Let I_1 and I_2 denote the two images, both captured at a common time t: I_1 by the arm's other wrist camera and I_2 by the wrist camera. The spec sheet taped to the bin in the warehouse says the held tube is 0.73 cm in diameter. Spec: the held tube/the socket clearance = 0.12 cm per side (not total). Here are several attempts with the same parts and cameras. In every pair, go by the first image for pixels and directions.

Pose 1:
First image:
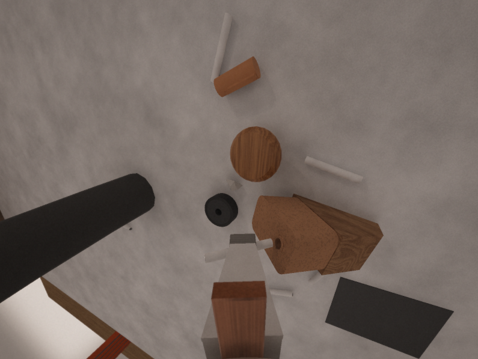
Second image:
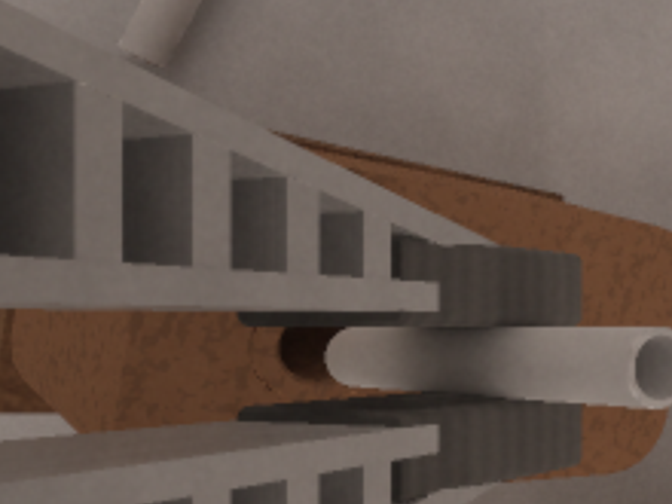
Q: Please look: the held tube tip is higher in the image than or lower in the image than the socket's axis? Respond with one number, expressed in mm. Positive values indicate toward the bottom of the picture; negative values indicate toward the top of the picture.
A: -1.1
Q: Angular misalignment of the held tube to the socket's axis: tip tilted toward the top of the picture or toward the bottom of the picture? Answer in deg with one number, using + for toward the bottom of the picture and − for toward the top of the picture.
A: -10
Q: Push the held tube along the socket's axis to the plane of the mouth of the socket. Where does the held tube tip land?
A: (276, 242)
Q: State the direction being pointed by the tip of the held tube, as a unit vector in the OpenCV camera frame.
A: [0.95, -0.17, 0.27]

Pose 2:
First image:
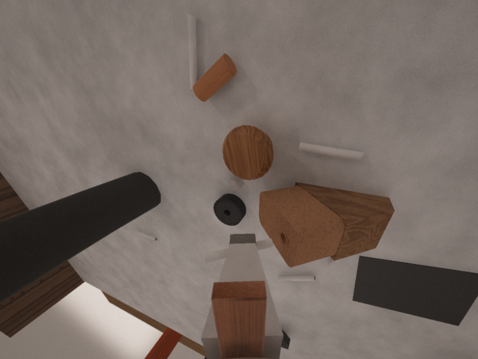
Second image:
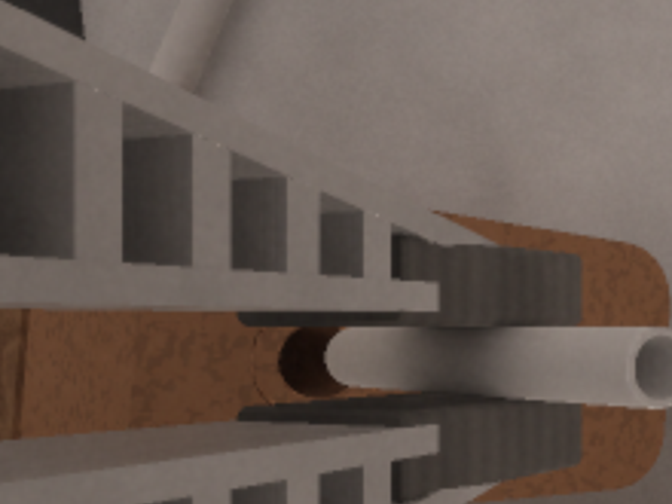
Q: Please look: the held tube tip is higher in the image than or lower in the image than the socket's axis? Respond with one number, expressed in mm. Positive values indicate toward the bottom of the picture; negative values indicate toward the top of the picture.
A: 1.1
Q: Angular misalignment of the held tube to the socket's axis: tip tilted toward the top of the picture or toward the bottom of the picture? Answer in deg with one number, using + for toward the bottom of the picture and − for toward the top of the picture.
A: 0
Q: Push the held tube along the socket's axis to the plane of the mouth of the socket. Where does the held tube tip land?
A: (283, 239)
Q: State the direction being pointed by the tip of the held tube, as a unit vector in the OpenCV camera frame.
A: [0.95, -0.17, 0.27]

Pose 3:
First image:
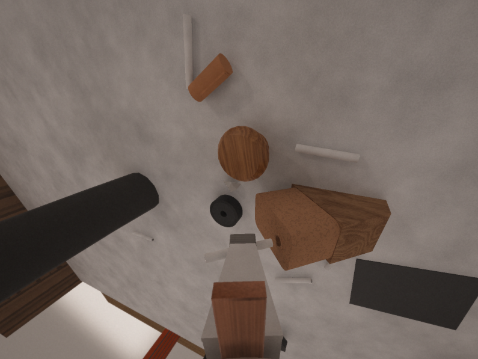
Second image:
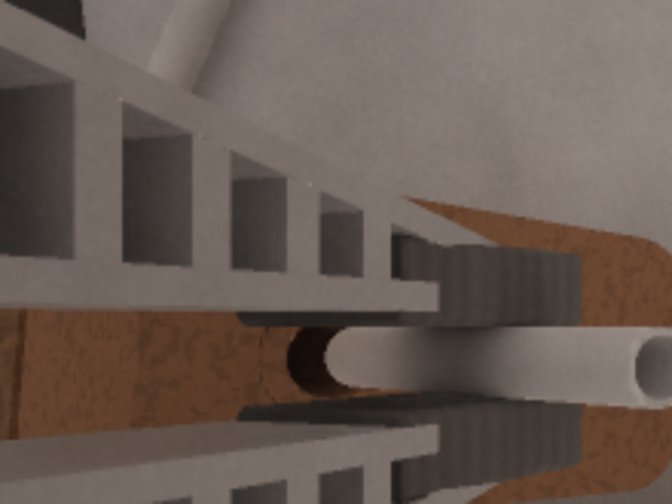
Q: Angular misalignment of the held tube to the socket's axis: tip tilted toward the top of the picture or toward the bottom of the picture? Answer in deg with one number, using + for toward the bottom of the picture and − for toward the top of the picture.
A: 0
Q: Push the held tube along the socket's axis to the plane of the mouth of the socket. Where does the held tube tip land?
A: (277, 241)
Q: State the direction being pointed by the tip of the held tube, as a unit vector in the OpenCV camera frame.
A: [0.95, -0.17, 0.27]

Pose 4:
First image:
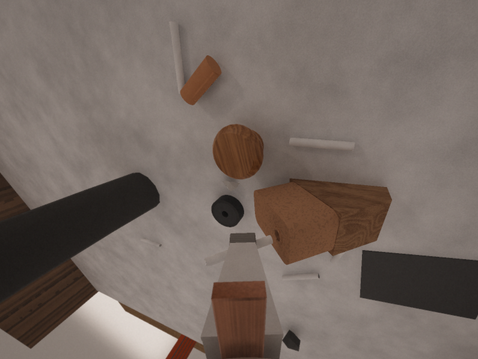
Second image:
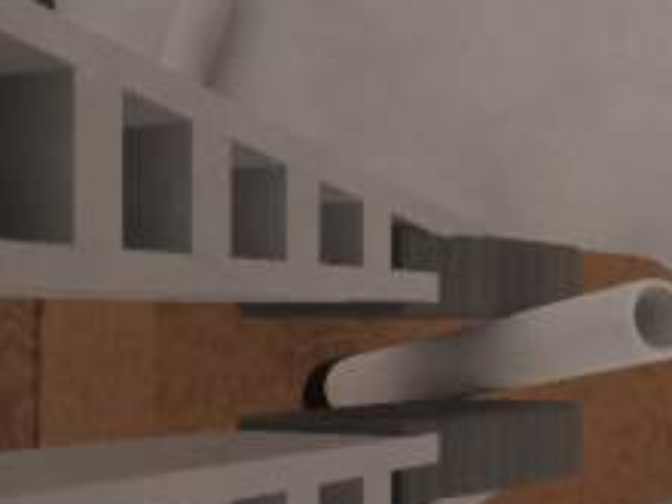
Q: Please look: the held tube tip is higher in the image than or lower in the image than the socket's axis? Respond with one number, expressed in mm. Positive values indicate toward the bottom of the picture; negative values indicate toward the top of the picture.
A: 1.6
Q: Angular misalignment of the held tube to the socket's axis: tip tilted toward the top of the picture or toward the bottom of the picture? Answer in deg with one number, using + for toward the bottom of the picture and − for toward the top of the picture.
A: -3
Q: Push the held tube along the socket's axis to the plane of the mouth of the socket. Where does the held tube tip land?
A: (277, 237)
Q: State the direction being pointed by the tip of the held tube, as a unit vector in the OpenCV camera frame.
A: [0.94, -0.29, 0.19]

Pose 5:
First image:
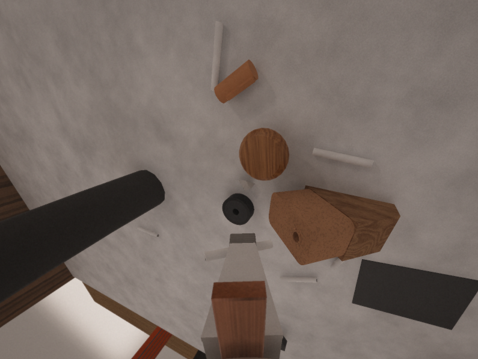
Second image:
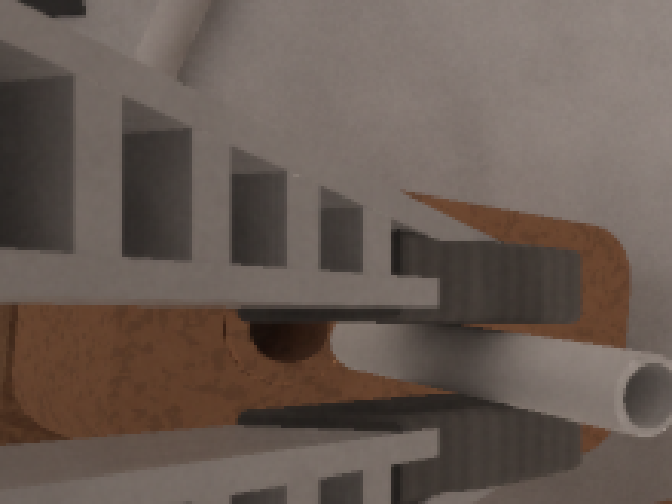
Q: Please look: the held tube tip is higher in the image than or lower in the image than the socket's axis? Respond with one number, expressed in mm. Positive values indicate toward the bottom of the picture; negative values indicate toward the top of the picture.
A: 1.7
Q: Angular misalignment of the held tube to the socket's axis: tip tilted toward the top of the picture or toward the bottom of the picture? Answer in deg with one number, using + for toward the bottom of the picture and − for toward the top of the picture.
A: 0
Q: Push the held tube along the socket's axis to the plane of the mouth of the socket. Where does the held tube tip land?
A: (296, 238)
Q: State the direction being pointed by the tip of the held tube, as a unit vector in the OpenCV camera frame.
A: [0.94, -0.11, 0.33]

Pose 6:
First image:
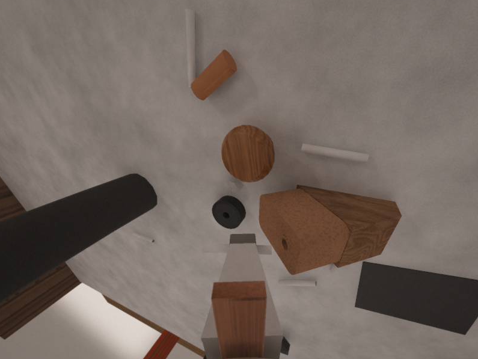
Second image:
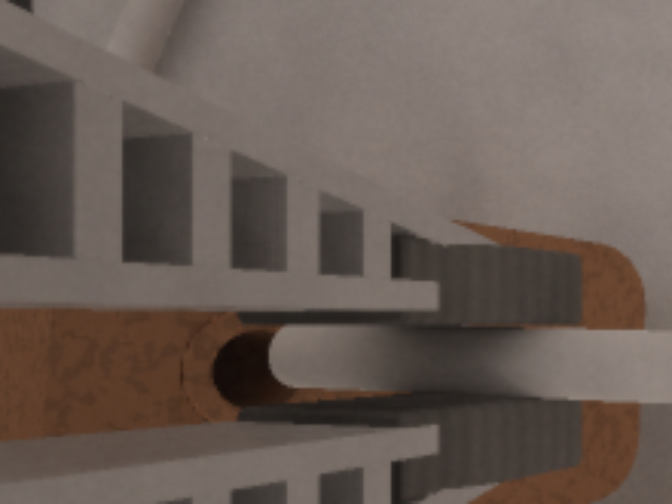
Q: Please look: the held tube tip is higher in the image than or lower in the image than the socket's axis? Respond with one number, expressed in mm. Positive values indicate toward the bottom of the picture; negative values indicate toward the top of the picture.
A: 2.0
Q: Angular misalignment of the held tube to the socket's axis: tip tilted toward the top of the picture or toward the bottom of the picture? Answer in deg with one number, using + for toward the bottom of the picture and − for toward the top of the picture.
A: 16
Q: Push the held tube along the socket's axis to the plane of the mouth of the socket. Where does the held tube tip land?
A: (284, 246)
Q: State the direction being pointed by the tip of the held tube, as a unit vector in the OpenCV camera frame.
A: [1.00, 0.03, -0.04]
